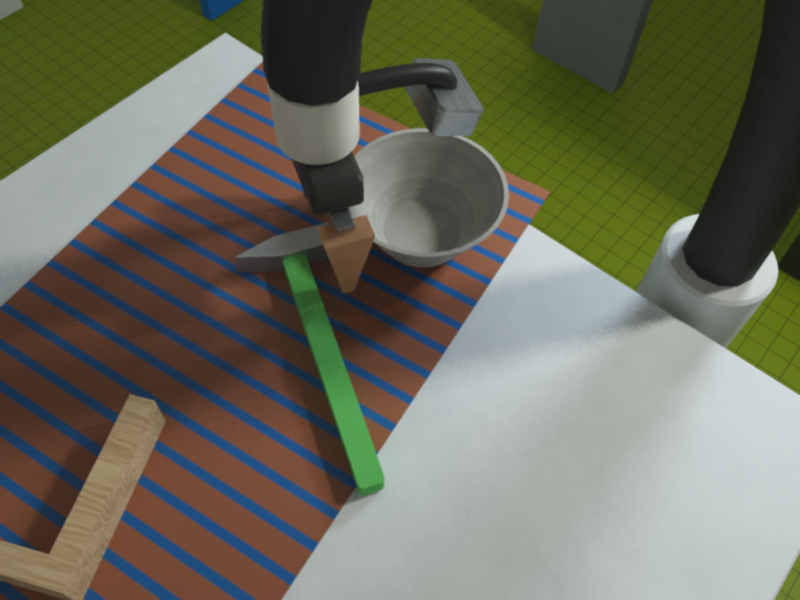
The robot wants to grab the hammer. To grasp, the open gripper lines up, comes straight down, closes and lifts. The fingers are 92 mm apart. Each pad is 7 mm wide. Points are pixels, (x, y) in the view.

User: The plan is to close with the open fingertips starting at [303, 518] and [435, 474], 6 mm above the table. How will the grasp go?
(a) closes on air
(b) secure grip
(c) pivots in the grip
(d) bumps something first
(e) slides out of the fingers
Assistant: e
